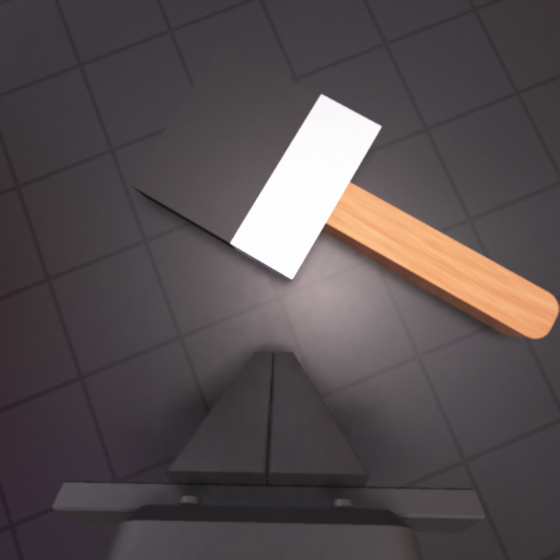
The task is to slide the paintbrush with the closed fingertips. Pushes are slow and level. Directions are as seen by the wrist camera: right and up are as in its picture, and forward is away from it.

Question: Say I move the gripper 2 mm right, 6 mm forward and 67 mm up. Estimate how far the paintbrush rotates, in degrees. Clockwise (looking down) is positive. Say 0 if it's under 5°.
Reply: 14

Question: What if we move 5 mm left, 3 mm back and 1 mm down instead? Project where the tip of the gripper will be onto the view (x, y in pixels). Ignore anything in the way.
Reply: [259, 360]

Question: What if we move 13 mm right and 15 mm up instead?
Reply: [309, 314]
